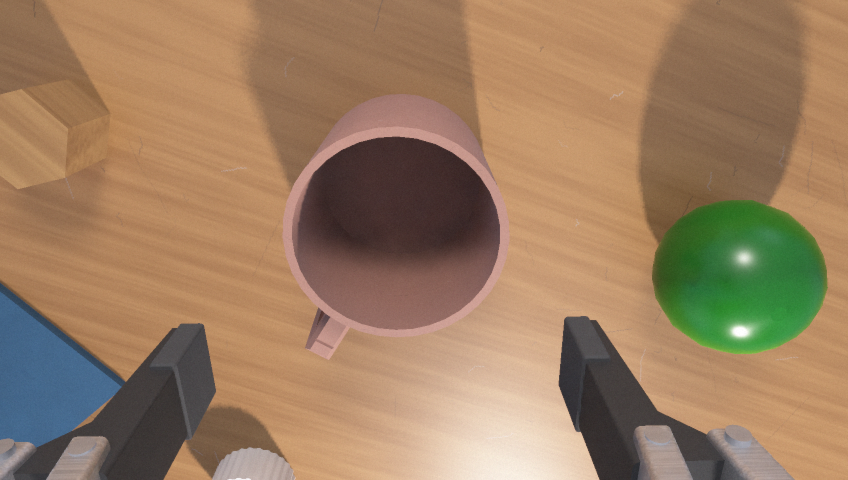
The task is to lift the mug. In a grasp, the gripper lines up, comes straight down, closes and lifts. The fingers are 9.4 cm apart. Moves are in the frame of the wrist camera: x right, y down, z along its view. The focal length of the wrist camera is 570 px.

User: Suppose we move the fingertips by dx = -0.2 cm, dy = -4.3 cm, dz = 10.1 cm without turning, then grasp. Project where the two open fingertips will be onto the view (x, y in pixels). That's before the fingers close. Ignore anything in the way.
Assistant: (290, 214) and (501, 211)

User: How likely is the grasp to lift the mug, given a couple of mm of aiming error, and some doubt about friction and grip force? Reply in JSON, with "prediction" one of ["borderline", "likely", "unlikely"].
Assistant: {"prediction": "likely"}

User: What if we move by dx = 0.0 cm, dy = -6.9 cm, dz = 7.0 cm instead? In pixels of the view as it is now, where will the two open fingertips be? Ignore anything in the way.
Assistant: (278, 145) and (517, 141)

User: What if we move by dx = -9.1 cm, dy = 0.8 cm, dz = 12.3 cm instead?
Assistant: (117, 322) and (311, 318)

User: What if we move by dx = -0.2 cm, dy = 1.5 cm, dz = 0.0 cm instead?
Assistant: (202, 414) and (552, 408)

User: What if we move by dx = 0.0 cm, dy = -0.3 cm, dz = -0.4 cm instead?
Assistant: (205, 351) and (564, 344)

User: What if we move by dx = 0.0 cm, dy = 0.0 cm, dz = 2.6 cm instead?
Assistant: (241, 341) and (541, 335)

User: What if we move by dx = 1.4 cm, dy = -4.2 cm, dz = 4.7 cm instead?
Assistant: (301, 211) and (569, 206)

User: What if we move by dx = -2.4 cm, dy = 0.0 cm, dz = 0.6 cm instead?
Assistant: (132, 354) and (470, 347)

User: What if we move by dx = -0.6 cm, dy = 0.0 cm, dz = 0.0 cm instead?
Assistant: (189, 358) and (539, 351)
